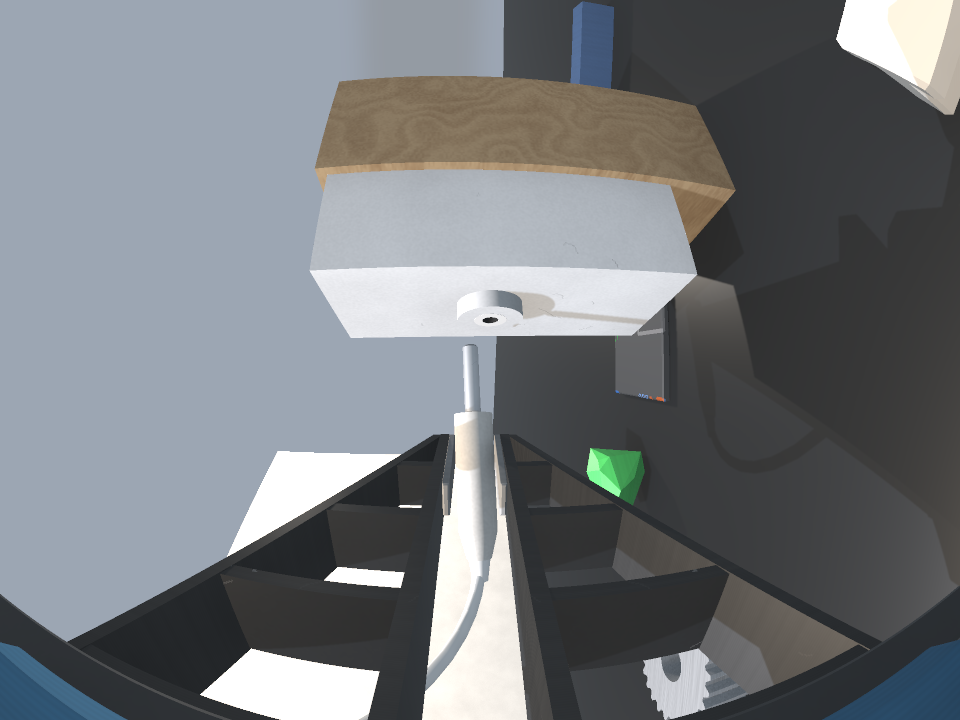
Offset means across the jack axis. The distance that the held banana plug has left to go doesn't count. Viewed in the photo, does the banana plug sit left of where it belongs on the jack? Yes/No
Yes
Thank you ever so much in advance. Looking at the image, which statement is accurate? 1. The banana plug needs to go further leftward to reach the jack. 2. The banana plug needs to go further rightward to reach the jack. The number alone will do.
2
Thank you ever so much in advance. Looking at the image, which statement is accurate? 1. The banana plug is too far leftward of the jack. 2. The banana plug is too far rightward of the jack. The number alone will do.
1
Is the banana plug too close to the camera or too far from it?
Too far
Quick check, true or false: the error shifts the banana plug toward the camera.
False
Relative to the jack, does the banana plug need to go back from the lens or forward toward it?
Forward toward the lens, 1.3 mm.
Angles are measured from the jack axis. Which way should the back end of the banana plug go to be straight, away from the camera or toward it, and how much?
Toward the camera, 3 degrees.
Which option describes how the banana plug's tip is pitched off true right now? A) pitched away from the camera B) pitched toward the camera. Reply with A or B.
B
